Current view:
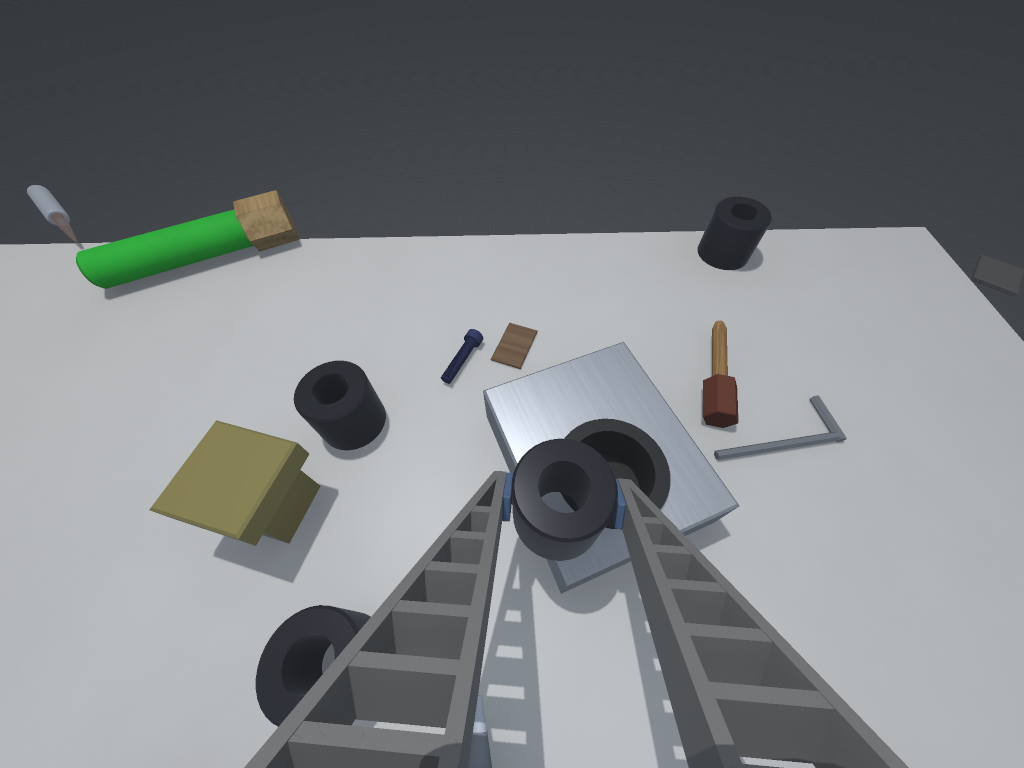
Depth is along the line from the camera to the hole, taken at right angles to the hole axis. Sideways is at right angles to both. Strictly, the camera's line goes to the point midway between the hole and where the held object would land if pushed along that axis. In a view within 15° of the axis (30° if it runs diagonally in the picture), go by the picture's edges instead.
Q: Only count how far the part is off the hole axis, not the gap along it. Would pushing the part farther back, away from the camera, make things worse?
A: No
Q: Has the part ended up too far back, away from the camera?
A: No
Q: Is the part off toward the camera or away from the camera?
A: toward the camera
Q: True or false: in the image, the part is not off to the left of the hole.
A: False
